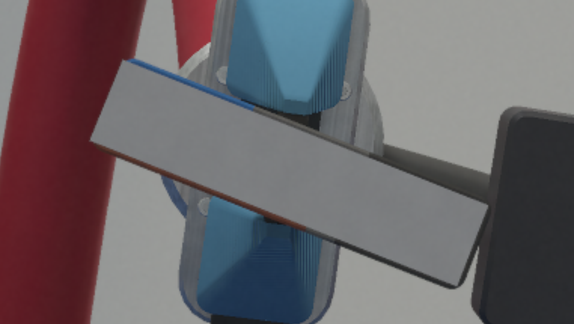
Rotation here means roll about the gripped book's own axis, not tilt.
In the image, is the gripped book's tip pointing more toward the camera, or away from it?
toward

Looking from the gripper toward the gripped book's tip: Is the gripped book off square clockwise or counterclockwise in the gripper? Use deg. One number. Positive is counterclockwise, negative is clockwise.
+14
